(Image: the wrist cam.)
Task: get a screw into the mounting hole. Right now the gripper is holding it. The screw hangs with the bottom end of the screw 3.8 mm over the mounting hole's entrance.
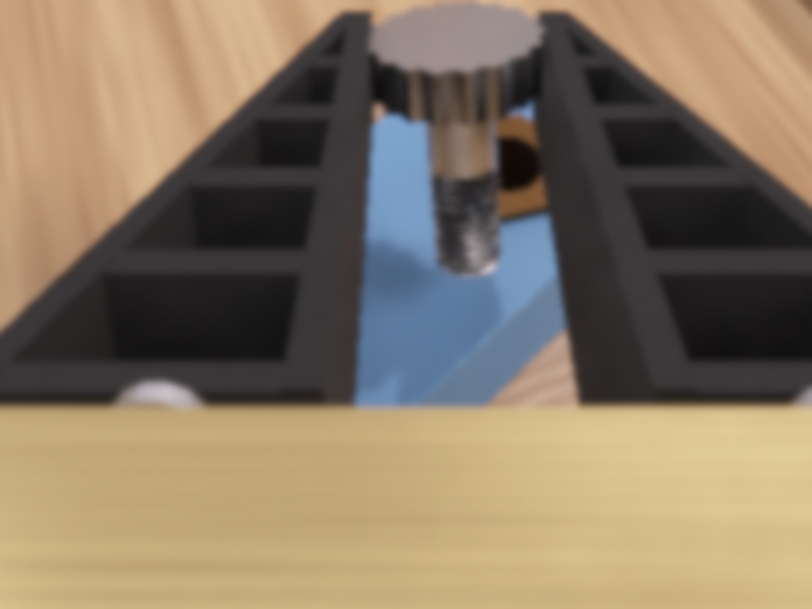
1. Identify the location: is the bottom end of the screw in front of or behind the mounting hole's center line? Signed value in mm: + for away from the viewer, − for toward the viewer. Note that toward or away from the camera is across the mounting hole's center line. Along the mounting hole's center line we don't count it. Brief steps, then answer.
Tip at (468, 258), mounting hole at (507, 163)
Gap along the axis ≈ 3.8 mm
Pushed straight in, it lands at (467, 276)
Its miss has a component of 116.1 px toward the viewer
Scale that way ≈ 6.47 px/mm
Offset = 116.1 / 6.47 = 17.9 mm
Answer: -17.9
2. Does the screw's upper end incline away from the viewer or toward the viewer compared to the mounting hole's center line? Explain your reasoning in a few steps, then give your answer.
If it were straight, the screw would be seen about 34° from end-on
It's seen about 55° from end-on
Its upper end leans 55 - 34 = 21° away from the viewer, so its tip points toward the viewer
Answer: away
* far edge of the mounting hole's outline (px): (509, 136)
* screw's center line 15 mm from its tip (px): (461, 148)
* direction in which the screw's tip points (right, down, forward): [0.07, 0.90, 0.42]
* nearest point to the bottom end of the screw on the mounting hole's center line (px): (509, 144)
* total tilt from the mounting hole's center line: 22°
